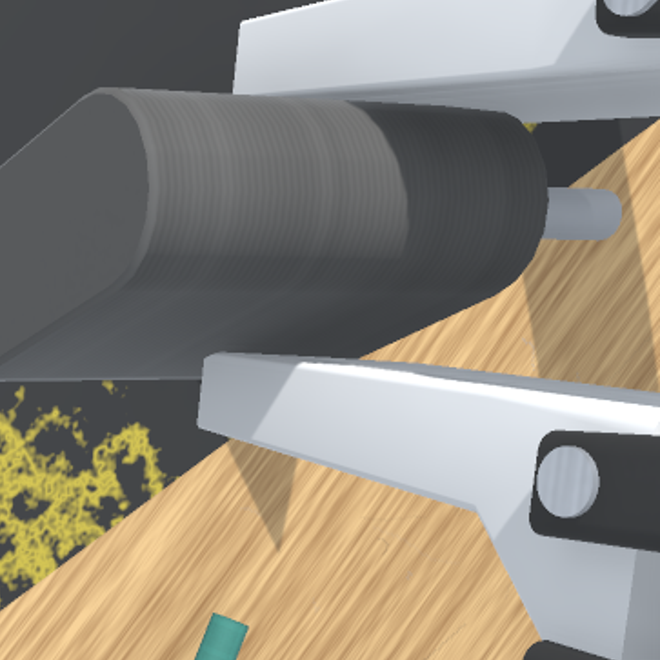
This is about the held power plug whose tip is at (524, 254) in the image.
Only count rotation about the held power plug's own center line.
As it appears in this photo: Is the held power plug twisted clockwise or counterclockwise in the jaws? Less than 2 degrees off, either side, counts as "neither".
counterclockwise
